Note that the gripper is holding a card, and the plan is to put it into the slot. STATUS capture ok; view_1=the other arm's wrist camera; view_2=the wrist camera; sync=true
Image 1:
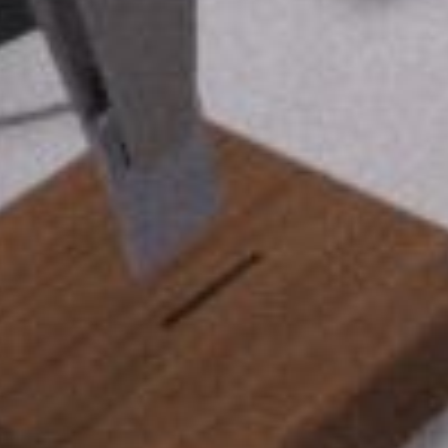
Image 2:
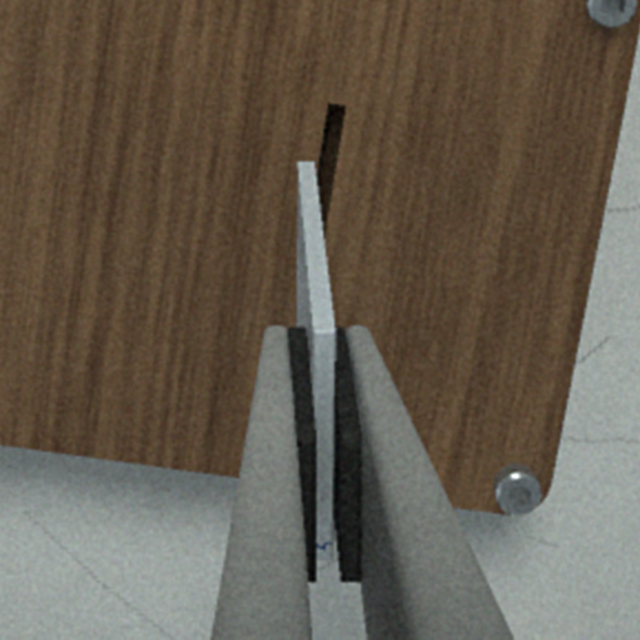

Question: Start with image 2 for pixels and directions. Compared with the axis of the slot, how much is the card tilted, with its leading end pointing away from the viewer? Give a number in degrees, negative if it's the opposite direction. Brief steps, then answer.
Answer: If it were straight, the card would be seen about 32° from end-on
It's seen about 32° from end-on
Its back end leans 32 - 32 = 0°
So: 0
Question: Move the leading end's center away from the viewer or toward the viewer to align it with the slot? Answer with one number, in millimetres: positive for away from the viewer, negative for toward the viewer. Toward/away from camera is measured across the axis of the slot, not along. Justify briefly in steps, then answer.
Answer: Image 2: leading end at [305, 249], slot at [323, 186]
Image 1: leading end at [180, 239], slot at [213, 289]
Let g be the gap along the axis, d the offset away from image 2's camera, and s the offset to the right in image 2
s ≈ -3.4 mm
In image 2 it looks 7.0 mm out along the axis: 0.49 g + 0.87 d + 0.02 s = 7.0
In image 1 it looks 10.2 mm out along the axis: 0.78 g - 0.47 d - 0.41 s = 10.2
Solving: g = 12.1 mm, d = 1.3 mm
So: -1.3
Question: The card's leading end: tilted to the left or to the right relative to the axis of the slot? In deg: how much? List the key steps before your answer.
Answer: Leading end at [305, 249]
30 mm back along its center line: [321, 431]
If it were straight, that would be at [321, 431]
The difference has a component of 0.0 px to the left
At about 10.17 px/mm, that's 0.0 / 10.17 = 0.0 mm
Its back end leans asin(0.0 / 30) = 0° that way
So: 0°
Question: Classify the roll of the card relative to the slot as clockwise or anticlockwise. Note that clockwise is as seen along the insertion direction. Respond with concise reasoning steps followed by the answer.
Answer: Across its leading end, its midline runs from [297, 249] to [313, 249]
Matched to the slot, that would run from [297, 247] to [313, 250]
So it's rolled about 8° anticlockwise
So: anticlockwise
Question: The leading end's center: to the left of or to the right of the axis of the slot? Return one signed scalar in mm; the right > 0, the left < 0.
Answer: -3.4
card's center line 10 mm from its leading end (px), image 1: [167, 194]
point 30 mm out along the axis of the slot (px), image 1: [178, 156]
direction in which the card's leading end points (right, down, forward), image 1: [0.09, 0.73, 0.68]
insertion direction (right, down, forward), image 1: [0.09, 0.73, 0.68]
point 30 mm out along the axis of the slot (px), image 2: [343, 331]
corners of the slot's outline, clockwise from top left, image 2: [328, 103], [346, 105], [319, 268], [301, 266]
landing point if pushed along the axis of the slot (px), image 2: [300, 198]
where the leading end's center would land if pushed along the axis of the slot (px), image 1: [194, 290]
